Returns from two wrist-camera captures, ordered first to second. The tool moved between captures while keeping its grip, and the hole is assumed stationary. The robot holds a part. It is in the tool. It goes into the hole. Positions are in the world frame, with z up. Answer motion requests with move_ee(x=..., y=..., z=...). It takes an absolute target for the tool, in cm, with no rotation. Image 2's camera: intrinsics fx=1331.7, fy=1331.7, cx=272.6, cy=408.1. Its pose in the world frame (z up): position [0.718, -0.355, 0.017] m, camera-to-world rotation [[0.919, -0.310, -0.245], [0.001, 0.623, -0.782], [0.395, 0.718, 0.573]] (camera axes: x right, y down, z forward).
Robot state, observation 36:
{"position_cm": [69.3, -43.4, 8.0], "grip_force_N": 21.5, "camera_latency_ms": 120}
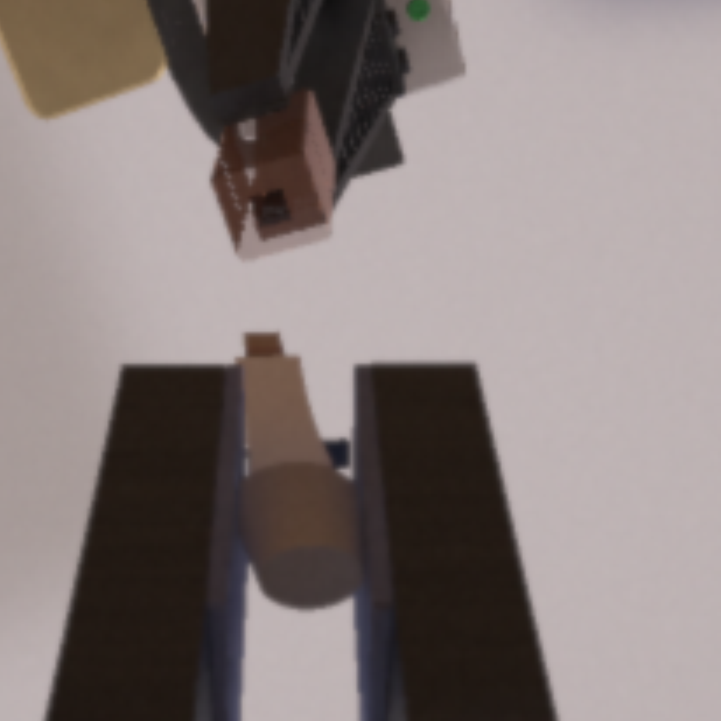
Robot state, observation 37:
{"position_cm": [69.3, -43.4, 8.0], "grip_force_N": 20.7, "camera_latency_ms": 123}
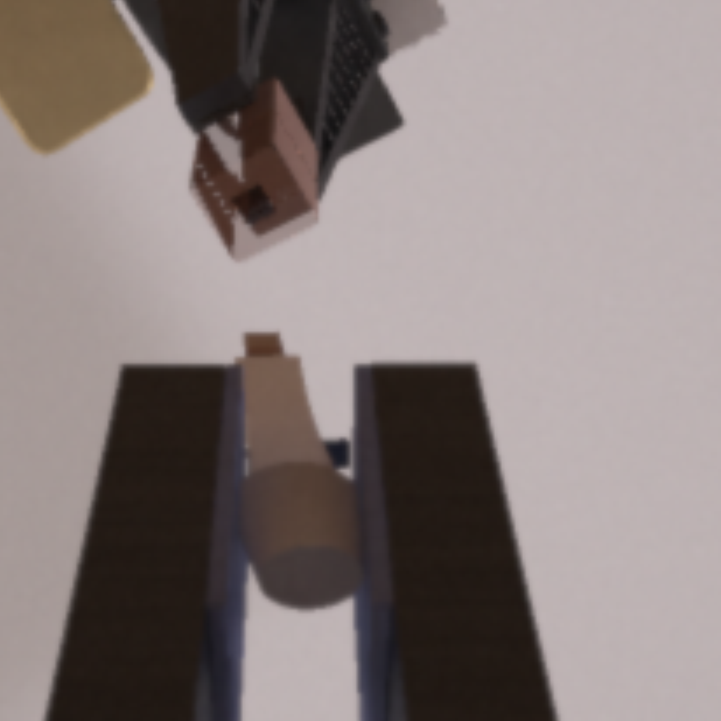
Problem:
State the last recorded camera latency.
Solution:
123 ms
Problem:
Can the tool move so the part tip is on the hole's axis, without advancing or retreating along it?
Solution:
move_ee(x=69.3, y=-43.4, z=7.7)
